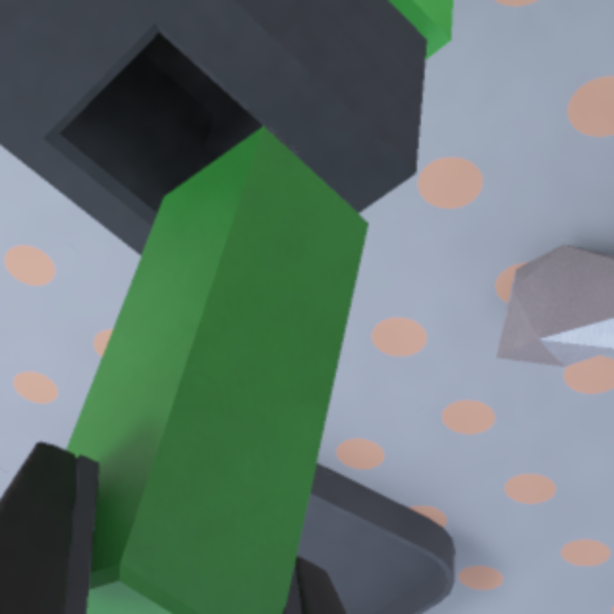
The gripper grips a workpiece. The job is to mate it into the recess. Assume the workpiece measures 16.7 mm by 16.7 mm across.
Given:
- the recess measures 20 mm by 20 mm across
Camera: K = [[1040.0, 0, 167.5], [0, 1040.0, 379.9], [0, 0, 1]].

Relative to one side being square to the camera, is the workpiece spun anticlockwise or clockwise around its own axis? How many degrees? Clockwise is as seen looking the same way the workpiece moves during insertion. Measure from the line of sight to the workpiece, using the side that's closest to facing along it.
32 degrees clockwise

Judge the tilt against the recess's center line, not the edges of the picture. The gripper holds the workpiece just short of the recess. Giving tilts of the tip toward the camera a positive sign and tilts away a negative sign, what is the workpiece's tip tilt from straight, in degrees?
+6°

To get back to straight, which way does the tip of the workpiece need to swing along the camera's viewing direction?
Away from the camera

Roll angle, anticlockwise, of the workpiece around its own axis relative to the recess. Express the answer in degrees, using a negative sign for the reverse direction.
-1

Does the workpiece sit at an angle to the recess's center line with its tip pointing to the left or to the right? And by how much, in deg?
2 degrees right

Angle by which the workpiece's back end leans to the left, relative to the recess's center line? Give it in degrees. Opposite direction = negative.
2

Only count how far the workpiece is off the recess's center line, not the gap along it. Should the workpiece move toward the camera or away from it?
away

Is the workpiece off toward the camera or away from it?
toward

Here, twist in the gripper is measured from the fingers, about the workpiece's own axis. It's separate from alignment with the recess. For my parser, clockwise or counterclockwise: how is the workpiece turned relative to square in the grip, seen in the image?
clockwise

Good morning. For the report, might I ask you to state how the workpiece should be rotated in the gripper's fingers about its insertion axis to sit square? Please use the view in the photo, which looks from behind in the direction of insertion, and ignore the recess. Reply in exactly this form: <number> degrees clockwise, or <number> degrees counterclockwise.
12 degrees counterclockwise

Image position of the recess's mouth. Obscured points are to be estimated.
[167, 144]

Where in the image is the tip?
[266, 204]

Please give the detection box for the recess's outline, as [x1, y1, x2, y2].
[56, 37, 283, 236]

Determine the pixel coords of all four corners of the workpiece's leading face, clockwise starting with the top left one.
[176, 193], [265, 130], [359, 216], [266, 269]

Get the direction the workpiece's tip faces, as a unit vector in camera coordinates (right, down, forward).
[0.26, -0.78, 0.57]

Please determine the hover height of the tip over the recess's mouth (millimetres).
9.1

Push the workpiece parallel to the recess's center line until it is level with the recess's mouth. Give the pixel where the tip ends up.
[277, 158]

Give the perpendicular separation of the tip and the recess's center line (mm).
13.4
